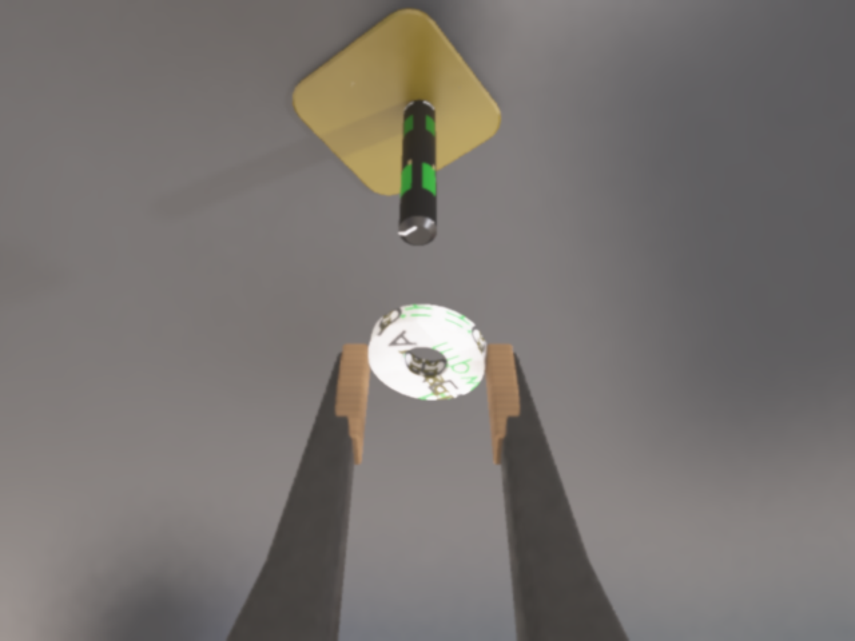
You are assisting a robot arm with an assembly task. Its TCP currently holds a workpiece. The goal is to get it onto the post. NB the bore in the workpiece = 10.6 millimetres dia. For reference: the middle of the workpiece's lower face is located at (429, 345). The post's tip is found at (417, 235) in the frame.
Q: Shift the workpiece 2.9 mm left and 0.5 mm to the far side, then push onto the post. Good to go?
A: No. Swing the workpiece's tail end 8° right, pivoting on its leading end. Then make that move, and push it straight on.
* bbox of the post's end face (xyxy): [405, 225, 430, 245]
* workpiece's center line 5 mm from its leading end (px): (425, 361)
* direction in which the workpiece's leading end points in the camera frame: [0.14, -0.71, 0.69]
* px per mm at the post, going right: 3.8
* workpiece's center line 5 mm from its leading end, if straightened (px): (429, 361)
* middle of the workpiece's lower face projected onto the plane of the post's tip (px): (428, 233)
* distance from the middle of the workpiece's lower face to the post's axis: 2.9 mm
